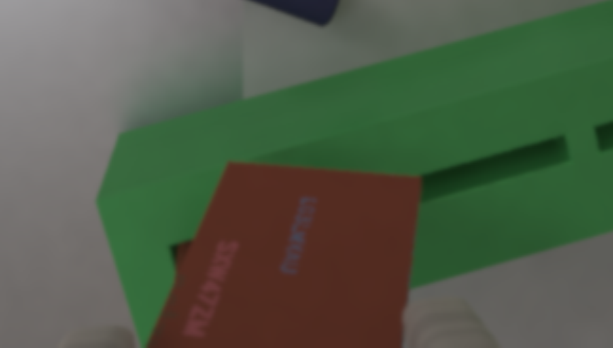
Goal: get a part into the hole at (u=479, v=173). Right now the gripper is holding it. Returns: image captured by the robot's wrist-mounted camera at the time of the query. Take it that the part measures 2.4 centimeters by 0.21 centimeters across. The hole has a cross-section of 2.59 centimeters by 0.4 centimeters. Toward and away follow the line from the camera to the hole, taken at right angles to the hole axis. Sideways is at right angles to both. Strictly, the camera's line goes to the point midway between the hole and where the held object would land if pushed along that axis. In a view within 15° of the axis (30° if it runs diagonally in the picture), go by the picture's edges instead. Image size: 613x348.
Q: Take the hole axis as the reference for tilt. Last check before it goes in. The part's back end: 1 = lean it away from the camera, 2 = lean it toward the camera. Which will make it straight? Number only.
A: 2
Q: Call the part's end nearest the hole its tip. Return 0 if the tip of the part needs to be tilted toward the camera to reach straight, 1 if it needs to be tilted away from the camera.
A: 1
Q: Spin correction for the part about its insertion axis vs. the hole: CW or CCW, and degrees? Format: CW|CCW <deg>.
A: CCW 12.3
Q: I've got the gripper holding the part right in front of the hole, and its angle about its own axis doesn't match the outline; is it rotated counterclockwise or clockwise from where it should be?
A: It's rotated 12.3° clockwise from where it should be.
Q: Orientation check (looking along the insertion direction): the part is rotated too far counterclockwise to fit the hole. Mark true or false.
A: False
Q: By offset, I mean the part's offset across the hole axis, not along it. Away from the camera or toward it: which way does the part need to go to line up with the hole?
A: away
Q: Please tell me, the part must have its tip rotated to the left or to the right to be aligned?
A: To the left.
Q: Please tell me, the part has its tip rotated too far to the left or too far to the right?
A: Too far to the right.
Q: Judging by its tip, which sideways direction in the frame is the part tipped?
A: Right
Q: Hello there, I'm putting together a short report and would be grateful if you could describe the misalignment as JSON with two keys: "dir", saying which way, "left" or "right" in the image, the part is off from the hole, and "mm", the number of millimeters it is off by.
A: {"dir": "left", "mm": 18.9}
